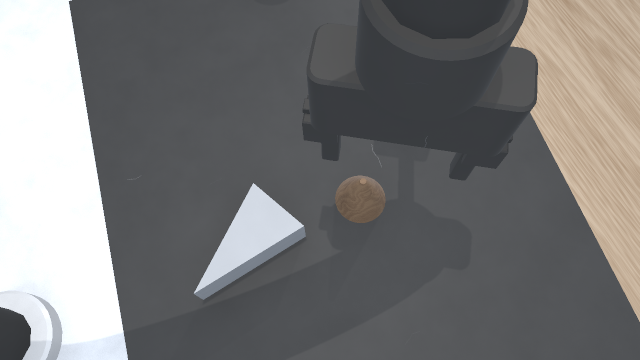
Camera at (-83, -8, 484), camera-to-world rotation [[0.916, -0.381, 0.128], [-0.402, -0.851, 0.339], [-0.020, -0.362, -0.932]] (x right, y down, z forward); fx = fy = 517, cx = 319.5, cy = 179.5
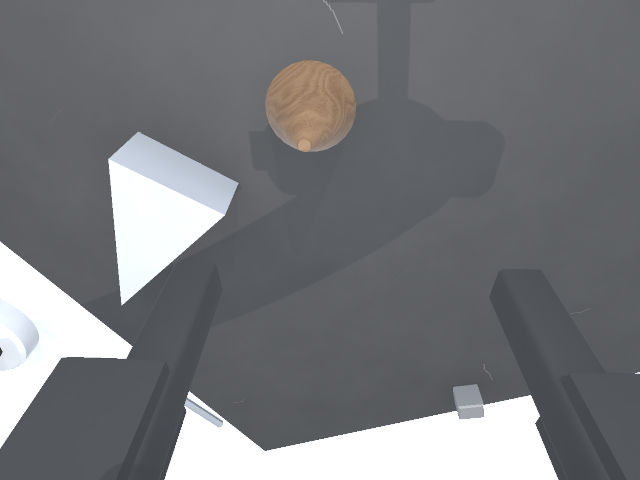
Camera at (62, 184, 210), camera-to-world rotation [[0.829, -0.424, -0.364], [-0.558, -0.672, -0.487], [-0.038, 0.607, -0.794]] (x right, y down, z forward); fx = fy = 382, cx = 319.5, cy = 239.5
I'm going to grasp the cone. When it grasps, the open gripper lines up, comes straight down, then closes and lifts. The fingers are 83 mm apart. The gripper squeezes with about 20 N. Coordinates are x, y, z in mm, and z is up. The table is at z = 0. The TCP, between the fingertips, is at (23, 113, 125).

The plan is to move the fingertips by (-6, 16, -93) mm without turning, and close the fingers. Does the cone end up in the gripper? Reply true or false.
true

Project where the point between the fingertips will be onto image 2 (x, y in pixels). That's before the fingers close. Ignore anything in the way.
(320, 131)

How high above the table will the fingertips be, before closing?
31 mm
